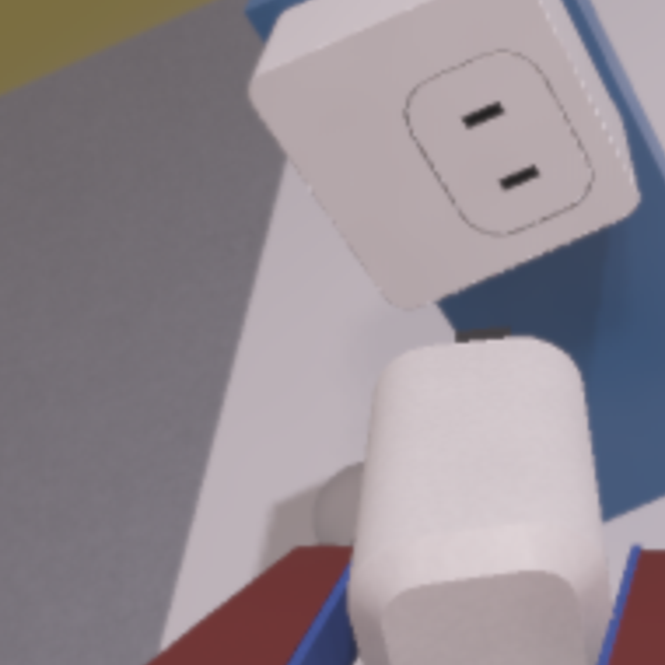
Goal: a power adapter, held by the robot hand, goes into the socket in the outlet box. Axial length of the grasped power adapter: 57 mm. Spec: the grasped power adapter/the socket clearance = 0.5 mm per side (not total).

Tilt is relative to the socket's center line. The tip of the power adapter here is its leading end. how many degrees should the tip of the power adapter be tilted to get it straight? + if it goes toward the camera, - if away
+2°
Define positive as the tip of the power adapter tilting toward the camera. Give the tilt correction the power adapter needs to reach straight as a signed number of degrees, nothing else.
2
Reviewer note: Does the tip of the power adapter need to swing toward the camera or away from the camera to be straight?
The tip needs to swing 2° toward the camera.
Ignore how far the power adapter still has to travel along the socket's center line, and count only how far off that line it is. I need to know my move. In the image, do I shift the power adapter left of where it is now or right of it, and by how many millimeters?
Right of it, 1.8 mm
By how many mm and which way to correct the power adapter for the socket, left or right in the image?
1.8 mm right
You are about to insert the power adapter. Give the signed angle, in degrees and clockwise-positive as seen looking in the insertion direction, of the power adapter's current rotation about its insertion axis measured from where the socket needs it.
+21°
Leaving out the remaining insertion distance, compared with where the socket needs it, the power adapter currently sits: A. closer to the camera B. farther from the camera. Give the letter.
A
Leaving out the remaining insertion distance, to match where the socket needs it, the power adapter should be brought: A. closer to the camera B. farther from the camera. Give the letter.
B
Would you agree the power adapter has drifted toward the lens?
Yes
